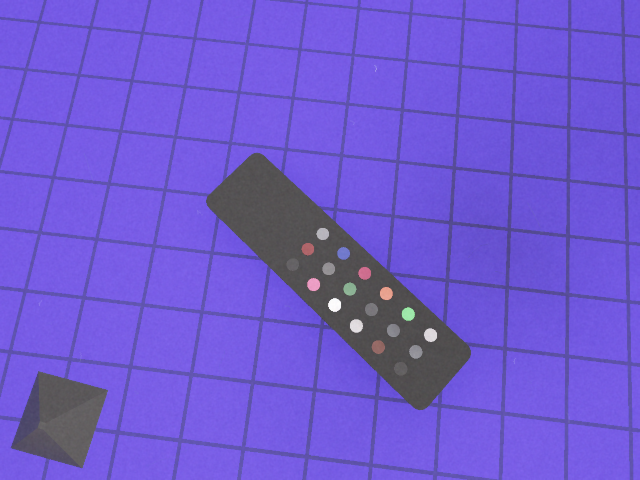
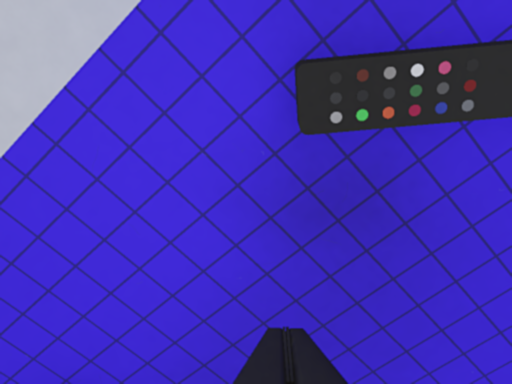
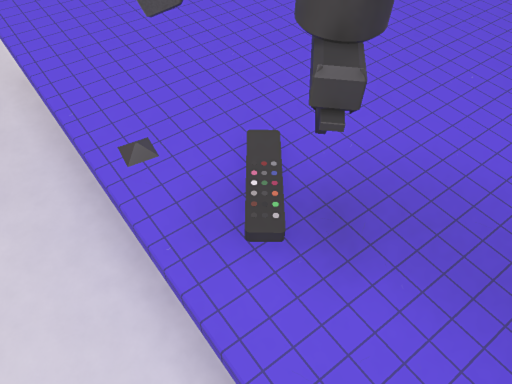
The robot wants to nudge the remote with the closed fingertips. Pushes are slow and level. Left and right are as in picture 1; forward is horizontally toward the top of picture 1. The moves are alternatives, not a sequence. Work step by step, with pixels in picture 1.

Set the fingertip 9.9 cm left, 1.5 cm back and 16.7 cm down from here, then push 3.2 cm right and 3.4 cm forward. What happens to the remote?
Center of mass: [333, 275]
Path: [331, 389] to [389, 325]
Looking along the push, its line passes 4.2 cm right of the center of mass.
Pushing on the right turns it counterclockwise.
Answer: It slides, and turns counterclockwise by about 15° (seen from above).

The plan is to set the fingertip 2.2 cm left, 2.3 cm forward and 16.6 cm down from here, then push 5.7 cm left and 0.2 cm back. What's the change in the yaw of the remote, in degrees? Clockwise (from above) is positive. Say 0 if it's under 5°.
Center of mass: [333, 275]
Path: [469, 317] to [365, 320]
Looking along the push, its line passes 2.6 cm left of the center of mass.
Pushing on the left turns it clockwise.
Answer: 21

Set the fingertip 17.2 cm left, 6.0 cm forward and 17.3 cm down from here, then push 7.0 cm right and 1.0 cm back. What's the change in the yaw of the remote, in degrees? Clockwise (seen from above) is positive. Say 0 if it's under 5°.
Center of mass: [333, 275]
Path: [206, 253] to [325, 271]
Looking along the push, its line passes 0.2 cm left of the center of mass.
The fingertip meets that side 55° from head-on, so it slides along it, and the force ends up left of the center of mass.
That turns it clockwise.
Answer: 7

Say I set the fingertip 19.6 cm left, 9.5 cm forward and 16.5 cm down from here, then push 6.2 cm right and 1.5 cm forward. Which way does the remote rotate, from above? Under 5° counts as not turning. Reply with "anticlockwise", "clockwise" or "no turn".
Center of mass: [333, 275]
Path: [165, 192] to [271, 169]
Looking along the push, its line passes 7.0 cm left of the center of mass.
Pushing on the left turns it clockwise.
Answer: clockwise

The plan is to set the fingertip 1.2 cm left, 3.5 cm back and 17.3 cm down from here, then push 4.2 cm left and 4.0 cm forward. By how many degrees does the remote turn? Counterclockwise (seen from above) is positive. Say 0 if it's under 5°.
Center of mass: [333, 275]
Path: [490, 426] to [410, 350]
The line of the push goes through the center of mass.
That leaves almost no lever to turn it.
Answer: 0
